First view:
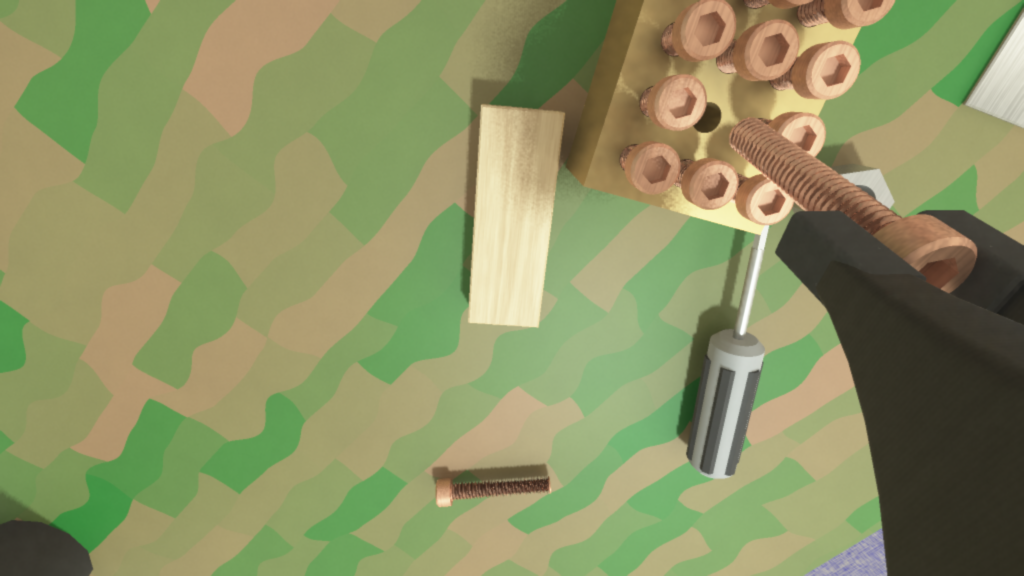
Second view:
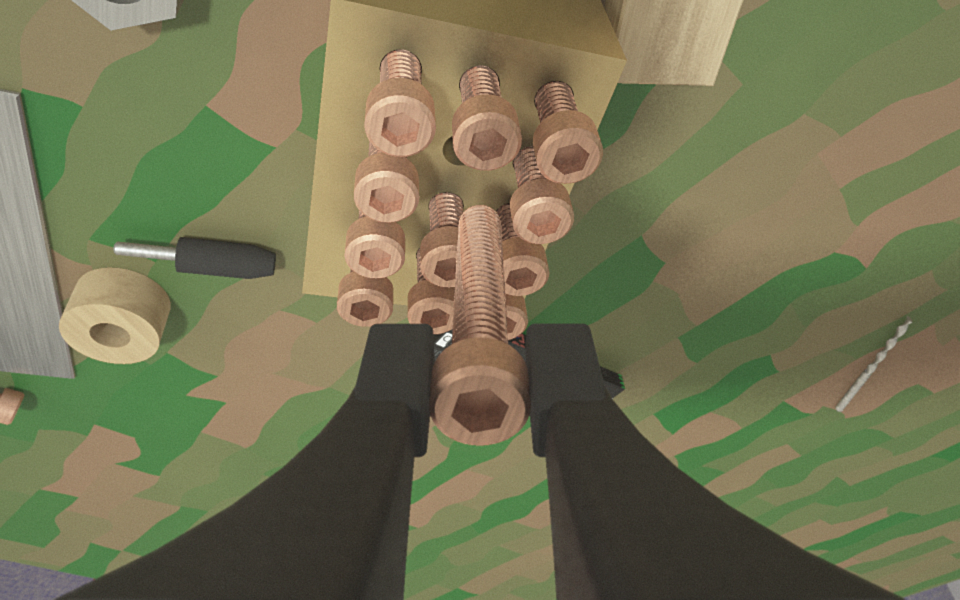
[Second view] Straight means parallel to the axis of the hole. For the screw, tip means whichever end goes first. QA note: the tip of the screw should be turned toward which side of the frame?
Left
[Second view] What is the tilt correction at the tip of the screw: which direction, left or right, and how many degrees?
Left, 2.8°
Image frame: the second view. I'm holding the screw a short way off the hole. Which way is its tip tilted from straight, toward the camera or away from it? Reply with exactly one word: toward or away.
away
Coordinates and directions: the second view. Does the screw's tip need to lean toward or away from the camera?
It needs to lean toward the camera.
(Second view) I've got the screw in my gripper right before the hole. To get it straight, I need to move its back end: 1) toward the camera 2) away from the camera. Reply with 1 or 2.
2
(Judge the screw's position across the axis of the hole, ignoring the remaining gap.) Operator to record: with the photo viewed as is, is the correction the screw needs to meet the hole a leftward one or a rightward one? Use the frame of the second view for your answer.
Leftward
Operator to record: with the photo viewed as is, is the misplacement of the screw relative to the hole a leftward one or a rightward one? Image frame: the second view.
Rightward
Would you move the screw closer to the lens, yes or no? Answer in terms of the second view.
No
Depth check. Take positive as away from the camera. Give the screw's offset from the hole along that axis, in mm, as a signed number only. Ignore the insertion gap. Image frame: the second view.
-2
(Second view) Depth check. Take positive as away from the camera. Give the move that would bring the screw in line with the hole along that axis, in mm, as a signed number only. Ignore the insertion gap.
+2
